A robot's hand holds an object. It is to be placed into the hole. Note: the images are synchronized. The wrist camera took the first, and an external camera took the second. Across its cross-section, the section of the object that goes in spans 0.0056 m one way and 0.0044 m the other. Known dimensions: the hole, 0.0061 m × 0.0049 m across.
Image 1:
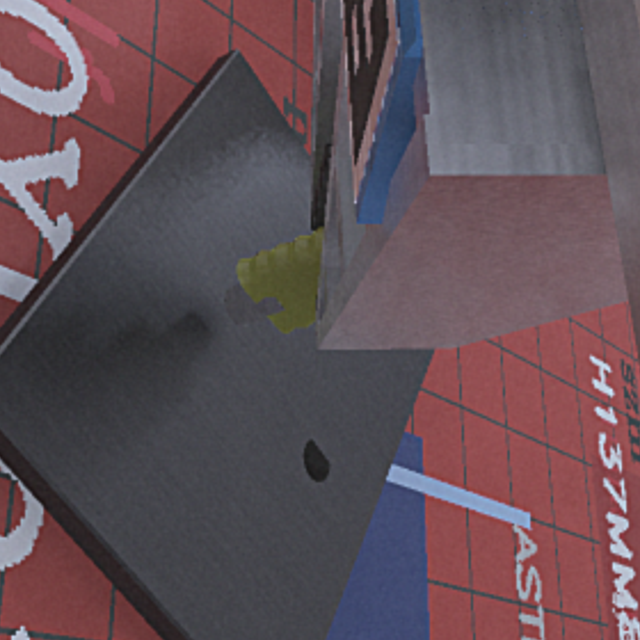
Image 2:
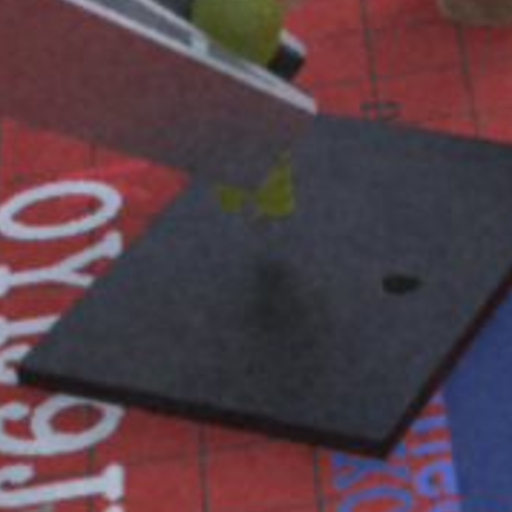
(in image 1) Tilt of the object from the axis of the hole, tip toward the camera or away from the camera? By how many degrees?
5° toward

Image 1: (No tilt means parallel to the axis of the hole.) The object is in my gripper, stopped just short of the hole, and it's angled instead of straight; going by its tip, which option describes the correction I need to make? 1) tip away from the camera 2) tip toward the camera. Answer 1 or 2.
1

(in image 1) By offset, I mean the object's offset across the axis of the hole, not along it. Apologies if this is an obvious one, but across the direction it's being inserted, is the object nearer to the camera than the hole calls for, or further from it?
nearer

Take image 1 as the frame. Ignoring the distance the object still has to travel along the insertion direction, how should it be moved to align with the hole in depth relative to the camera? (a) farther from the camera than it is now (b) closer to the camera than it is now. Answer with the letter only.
a

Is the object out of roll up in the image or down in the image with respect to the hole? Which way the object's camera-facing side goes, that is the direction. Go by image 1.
down

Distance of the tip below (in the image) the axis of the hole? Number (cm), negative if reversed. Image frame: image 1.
-2.28

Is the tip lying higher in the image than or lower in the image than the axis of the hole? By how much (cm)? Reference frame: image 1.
2.28 cm higher

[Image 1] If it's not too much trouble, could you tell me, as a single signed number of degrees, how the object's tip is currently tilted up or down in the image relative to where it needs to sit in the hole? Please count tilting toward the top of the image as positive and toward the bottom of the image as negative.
-3°

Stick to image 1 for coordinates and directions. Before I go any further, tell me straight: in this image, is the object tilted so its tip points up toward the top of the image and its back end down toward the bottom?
No
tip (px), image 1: (236, 306)
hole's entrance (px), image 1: (316, 460)
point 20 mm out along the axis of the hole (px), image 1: (438, 438)
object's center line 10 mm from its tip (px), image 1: (298, 284)
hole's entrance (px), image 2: (401, 282)
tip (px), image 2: (258, 230)
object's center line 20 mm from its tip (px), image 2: (246, 119)
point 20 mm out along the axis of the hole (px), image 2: (385, 177)
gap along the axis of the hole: 0.29 cm
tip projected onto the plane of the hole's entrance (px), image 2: (261, 245)
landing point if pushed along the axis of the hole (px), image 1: (220, 311)

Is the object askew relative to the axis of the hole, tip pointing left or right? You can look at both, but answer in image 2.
left
